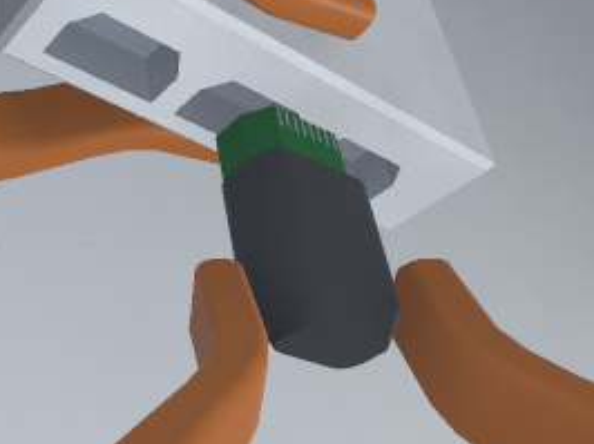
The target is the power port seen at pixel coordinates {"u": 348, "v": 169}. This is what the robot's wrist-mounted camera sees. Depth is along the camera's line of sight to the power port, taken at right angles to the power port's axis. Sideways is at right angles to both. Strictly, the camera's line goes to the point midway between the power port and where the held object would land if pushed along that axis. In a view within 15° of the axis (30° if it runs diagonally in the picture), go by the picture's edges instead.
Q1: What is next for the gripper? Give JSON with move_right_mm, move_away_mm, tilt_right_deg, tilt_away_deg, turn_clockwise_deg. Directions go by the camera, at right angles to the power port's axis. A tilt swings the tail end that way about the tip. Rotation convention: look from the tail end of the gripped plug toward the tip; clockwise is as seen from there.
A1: {"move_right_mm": 9.6, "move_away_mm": 13.9, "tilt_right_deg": -1, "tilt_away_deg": -1, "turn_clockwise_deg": 1}
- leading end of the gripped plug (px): (281, 137)
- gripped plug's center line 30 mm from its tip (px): (317, 289)
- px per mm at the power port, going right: 5.9
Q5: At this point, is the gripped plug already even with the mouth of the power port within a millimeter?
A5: yes
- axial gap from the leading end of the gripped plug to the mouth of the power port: 0.4 mm
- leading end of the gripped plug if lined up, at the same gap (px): (349, 171)
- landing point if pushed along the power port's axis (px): (281, 136)
